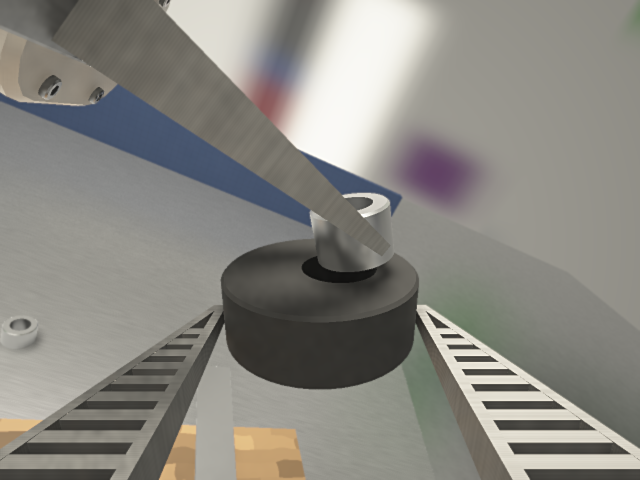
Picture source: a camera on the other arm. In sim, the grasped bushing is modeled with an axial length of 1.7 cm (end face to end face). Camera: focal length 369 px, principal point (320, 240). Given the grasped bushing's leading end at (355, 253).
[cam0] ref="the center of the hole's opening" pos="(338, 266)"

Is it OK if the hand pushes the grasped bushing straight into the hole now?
No. Tilt the grasped bushing's rear end 9° to the right and 4° further from the camera, pivoting on its leading end. Shift the grasped bushing 5.6 mm to the left and 2.1 mm further from the camera. Then push it straight in.

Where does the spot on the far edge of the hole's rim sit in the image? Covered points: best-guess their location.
(339, 253)

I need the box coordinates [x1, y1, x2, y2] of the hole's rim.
[301, 253, 376, 283]

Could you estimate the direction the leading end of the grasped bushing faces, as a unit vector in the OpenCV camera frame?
[0.16, 0.91, 0.37]

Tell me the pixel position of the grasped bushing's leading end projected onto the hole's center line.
(339, 251)

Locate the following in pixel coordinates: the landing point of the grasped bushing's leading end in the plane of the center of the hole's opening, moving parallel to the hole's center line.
(355, 269)
